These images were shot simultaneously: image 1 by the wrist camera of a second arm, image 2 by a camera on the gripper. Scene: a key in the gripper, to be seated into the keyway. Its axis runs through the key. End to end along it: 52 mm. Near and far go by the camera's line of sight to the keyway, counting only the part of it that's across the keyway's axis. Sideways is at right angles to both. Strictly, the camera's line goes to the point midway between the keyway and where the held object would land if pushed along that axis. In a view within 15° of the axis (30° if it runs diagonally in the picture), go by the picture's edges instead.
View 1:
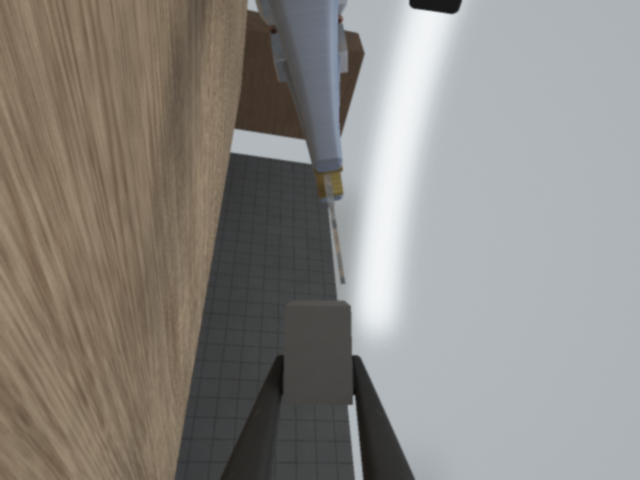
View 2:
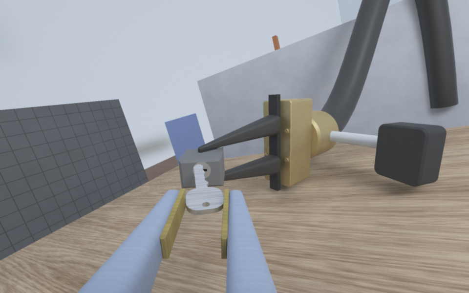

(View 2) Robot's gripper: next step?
Tilt the key's tail end 14° to the left and 2° toward the viewer, pivoting on its tip. Roll it 4° anticlockwise, as seen from its tail end. Shift the key 3.5 mm to the right and 6.0 mm away from the viewer. Then guide it straight in.
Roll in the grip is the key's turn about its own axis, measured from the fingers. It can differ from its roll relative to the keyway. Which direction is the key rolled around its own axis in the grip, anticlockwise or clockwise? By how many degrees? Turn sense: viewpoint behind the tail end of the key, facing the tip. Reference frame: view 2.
clockwise, 1°
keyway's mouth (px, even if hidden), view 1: x=326, y=304
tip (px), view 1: x=343, y=283
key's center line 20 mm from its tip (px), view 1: x=335, y=235
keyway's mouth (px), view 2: x=201, y=170
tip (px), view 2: x=198, y=165
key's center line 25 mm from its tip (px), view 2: x=202, y=183
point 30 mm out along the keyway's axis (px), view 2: x=195, y=186
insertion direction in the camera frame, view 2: [-0.02, -0.23, 0.97]
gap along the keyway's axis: 8.6 mm
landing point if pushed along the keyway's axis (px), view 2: x=200, y=161
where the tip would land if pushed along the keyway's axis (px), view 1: x=343, y=305
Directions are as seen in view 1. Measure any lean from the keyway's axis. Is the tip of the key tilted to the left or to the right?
The tip is tilted to the right.
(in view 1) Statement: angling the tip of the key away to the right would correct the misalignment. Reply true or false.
false
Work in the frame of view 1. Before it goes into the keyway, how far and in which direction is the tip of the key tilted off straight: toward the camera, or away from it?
12° away from the camera
